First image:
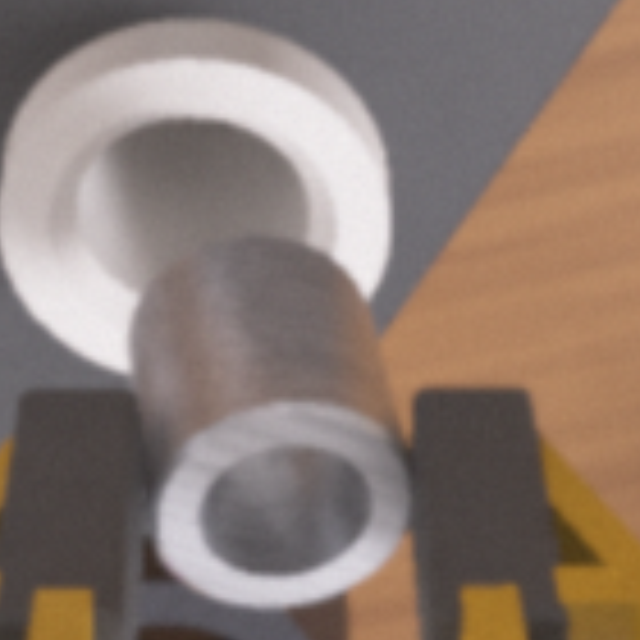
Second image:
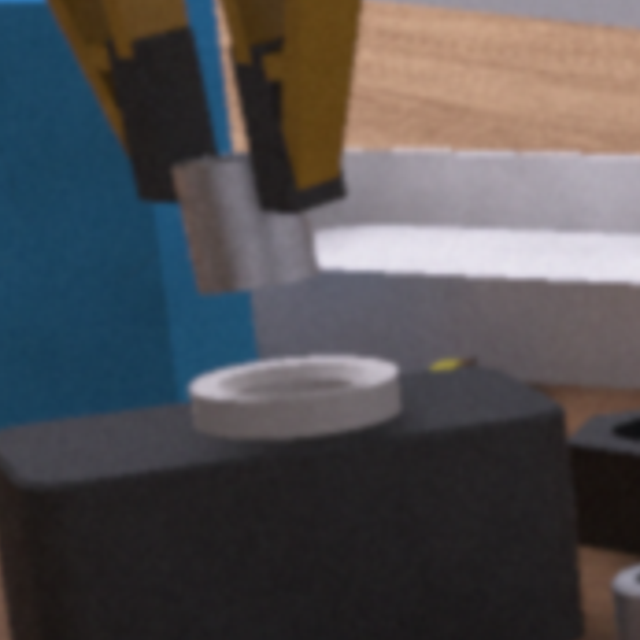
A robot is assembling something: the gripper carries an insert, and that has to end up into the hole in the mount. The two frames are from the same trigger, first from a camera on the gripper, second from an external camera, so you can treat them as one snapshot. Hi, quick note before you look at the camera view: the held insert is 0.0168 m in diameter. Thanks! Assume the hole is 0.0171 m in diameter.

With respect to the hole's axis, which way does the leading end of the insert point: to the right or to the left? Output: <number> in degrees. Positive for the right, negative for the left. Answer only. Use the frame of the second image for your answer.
5

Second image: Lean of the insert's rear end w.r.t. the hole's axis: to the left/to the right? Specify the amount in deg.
left, 5°

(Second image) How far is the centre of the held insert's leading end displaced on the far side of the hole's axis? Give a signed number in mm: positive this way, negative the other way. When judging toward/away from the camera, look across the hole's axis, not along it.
2.7

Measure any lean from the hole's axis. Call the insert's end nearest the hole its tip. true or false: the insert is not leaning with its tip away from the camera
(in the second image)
true

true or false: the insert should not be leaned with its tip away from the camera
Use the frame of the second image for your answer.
false
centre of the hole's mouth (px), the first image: (193, 230)
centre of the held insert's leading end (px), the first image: (249, 338)
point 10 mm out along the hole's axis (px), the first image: (190, 314)
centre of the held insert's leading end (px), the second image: (260, 282)
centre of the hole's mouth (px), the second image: (294, 378)
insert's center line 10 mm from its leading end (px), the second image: (245, 212)
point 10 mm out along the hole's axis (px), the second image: (286, 308)
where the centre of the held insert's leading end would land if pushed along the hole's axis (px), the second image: (271, 376)
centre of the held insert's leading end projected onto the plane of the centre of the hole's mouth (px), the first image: (250, 224)
